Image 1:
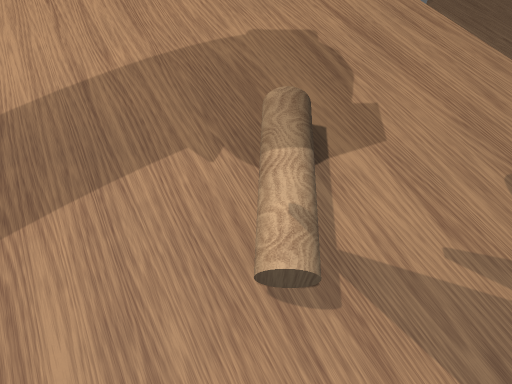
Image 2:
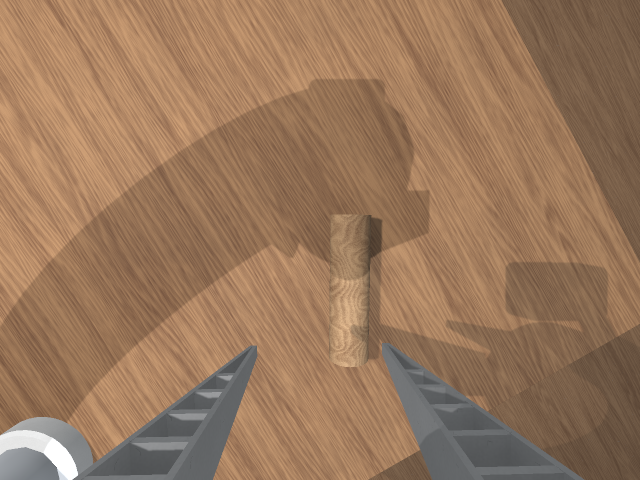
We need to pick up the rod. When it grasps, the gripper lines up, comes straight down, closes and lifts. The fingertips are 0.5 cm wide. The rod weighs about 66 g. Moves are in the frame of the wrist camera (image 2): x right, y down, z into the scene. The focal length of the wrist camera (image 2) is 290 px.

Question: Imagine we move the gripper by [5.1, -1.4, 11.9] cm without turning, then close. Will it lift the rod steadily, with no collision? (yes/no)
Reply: no

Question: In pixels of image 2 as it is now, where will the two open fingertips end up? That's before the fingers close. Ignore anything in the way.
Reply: [345, 283] and [411, 281]

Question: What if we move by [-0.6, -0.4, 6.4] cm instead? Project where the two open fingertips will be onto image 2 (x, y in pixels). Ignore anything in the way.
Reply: [268, 309] and [353, 308]

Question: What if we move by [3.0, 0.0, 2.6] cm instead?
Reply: [322, 333] and [426, 330]

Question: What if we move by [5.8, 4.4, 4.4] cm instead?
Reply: [366, 394] and [460, 392]

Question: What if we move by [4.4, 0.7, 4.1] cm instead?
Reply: [344, 336] and [439, 334]

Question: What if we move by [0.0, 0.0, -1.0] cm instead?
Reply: [253, 360] and [388, 357]

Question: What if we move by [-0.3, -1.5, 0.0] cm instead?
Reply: [249, 317] and [374, 315]

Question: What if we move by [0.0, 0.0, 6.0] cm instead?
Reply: [276, 316] and [362, 314]
